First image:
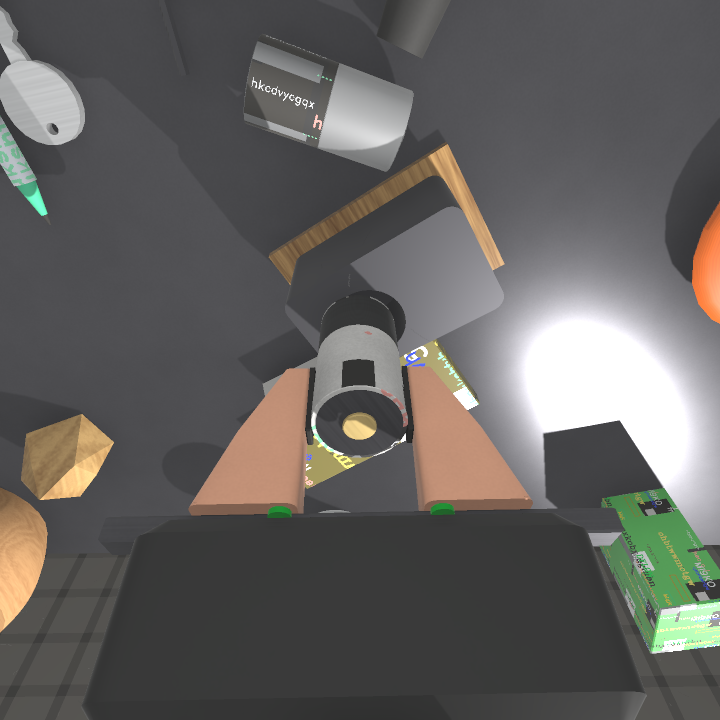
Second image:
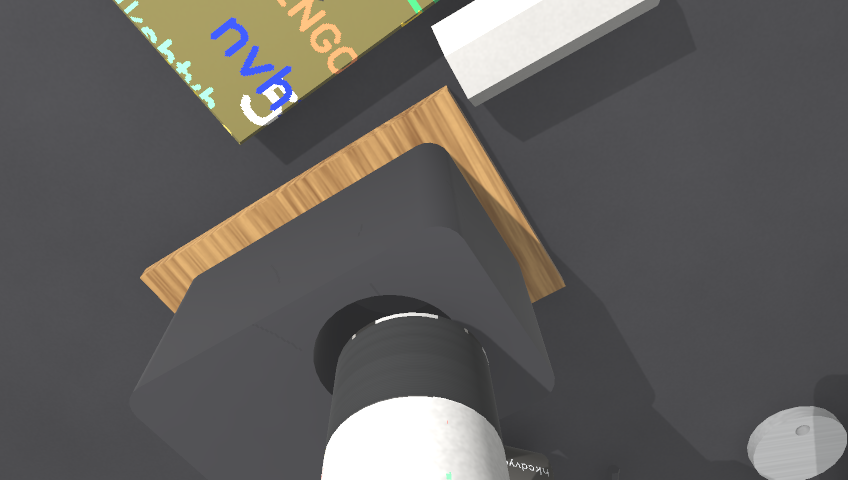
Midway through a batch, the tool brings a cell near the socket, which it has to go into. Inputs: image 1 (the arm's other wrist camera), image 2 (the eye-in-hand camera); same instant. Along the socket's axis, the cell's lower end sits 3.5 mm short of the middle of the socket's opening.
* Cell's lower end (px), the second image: (412, 374)
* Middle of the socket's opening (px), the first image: (368, 323)
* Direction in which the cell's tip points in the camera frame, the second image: [-0.03, -0.48, 0.88]
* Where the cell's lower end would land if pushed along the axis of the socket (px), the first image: (357, 322)
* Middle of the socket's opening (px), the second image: (390, 359)

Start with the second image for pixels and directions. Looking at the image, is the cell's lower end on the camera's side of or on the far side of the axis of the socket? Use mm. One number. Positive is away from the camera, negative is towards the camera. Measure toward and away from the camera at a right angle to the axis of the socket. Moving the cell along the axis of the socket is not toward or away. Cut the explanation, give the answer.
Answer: 0.5
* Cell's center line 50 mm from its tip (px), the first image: (359, 424)
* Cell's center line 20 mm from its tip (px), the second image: (414, 466)
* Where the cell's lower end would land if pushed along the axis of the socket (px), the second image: (412, 361)
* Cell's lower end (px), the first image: (357, 327)
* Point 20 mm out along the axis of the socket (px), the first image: (370, 355)
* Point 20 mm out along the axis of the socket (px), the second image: (388, 445)

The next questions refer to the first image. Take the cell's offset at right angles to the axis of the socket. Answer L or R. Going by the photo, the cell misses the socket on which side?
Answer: L

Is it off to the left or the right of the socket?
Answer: left
